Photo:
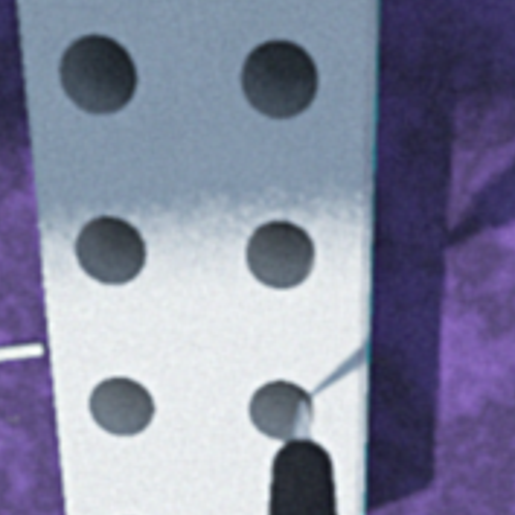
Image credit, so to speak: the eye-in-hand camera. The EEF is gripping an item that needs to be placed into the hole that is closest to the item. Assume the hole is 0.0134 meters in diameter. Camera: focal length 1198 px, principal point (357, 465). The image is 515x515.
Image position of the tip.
(302, 403)
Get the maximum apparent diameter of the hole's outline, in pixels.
69
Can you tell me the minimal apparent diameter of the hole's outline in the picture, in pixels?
62
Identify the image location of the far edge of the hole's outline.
(277, 441)
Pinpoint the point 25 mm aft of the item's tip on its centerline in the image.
(302, 438)
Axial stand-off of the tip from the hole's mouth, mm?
1.2 mm
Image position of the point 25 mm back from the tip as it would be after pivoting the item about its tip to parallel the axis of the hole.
(295, 461)
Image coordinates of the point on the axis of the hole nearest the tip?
(281, 413)
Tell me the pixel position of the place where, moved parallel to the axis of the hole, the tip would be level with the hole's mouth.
(302, 400)
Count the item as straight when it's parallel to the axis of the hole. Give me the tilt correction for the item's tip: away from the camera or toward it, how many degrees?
Toward the camera, 10°
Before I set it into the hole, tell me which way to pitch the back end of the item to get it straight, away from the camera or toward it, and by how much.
Away from the camera by 10°
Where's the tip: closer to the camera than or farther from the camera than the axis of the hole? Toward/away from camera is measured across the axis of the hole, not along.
Closer
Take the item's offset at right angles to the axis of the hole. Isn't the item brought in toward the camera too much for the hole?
Yes
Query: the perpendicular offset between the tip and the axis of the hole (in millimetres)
4.6
